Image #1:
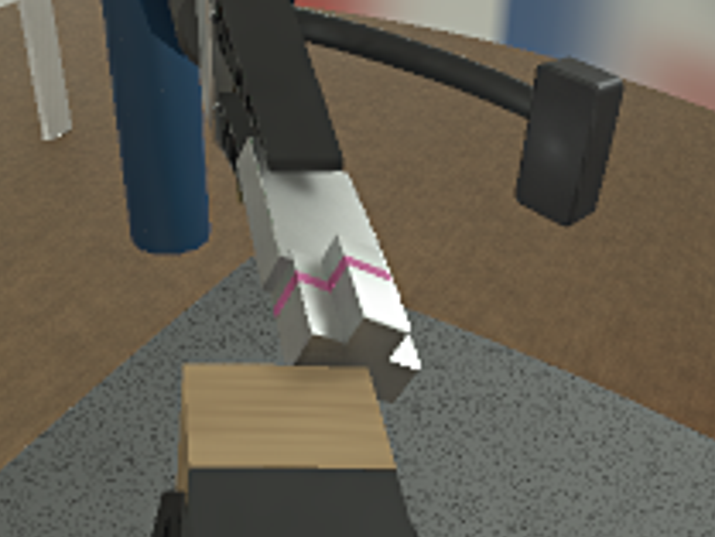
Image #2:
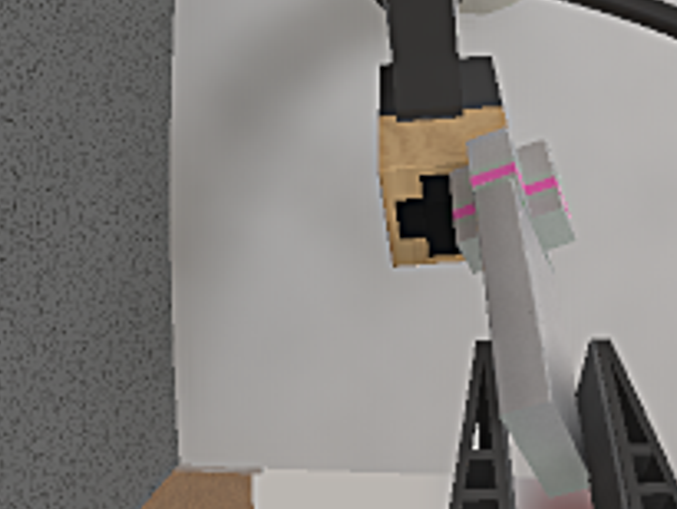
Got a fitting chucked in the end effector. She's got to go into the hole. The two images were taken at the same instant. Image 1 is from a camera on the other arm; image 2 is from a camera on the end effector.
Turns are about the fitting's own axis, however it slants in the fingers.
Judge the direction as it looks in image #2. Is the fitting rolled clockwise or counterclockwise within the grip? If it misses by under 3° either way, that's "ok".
Counterclockwise
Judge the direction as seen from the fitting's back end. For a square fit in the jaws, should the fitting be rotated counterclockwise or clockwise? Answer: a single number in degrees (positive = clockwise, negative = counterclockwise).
24.0
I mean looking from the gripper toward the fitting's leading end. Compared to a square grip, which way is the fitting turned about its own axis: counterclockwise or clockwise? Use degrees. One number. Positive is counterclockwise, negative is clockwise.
24.0
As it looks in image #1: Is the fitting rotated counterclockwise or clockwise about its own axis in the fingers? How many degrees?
Clockwise, 24.0°
